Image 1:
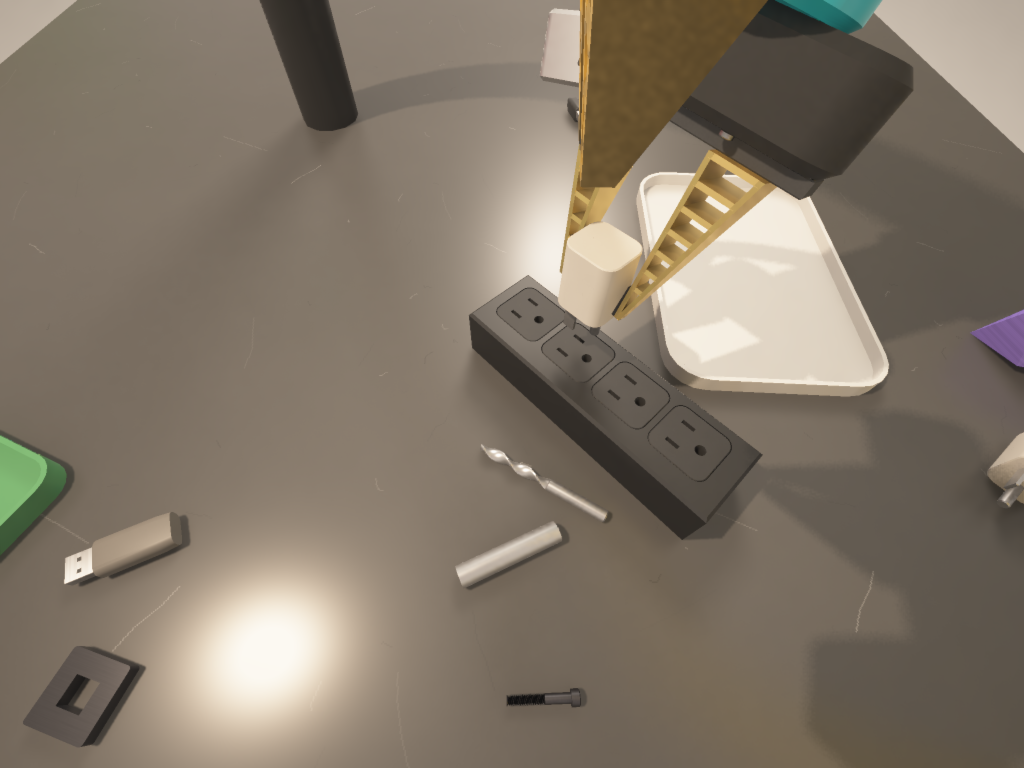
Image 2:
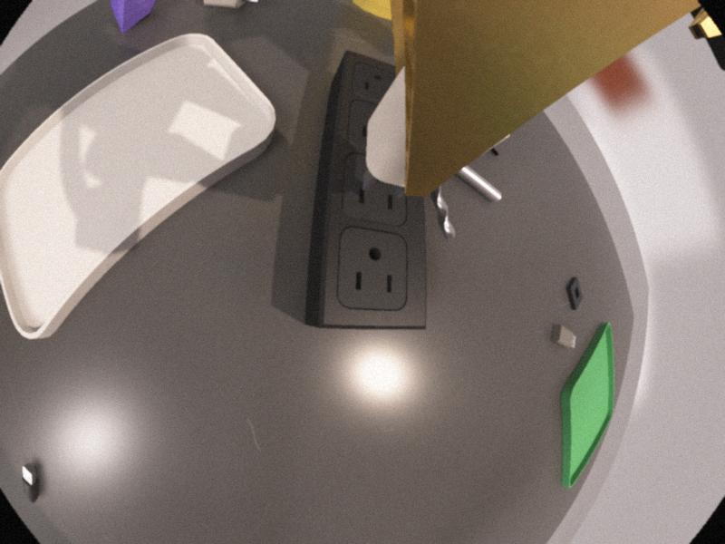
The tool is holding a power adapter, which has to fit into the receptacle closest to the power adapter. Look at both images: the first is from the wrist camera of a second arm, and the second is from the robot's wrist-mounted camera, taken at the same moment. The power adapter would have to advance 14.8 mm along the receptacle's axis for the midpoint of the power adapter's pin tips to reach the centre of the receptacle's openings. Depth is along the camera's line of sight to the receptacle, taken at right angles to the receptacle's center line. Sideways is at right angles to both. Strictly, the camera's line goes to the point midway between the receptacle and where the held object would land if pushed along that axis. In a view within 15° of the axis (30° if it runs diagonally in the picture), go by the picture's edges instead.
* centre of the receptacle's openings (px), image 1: (578, 351)
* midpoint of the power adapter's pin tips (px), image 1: (585, 325)
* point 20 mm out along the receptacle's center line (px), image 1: (584, 326)
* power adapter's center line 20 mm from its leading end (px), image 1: (592, 296)
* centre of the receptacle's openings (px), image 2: (376, 188)
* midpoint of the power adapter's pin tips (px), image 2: (381, 174)
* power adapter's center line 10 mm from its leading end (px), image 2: (394, 160)
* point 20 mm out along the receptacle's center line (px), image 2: (399, 164)
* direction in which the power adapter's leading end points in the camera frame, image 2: [-0.35, 0.16, 0.92]
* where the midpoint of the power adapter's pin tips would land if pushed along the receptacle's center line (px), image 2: (366, 190)
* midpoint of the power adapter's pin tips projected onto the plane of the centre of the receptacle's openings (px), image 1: (580, 343)
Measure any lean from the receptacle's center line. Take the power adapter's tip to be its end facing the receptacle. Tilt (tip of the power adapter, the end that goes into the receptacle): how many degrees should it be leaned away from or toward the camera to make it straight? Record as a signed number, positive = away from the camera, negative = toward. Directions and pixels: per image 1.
2°
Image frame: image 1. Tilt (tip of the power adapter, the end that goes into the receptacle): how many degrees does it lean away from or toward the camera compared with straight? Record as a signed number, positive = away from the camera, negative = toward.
-2°
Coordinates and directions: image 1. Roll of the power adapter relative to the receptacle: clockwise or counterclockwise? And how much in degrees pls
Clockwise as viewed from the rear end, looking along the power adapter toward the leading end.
0°
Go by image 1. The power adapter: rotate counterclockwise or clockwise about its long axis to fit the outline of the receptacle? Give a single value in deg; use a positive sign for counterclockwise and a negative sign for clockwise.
0
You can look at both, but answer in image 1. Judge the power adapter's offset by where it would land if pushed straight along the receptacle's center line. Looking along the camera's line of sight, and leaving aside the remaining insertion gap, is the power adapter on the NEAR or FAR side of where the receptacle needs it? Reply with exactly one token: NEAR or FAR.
FAR
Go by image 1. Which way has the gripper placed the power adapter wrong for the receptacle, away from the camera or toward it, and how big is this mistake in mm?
Away from the camera, 5 mm.
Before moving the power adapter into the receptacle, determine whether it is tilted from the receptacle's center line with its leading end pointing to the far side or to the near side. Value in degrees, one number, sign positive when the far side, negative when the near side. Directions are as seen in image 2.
2
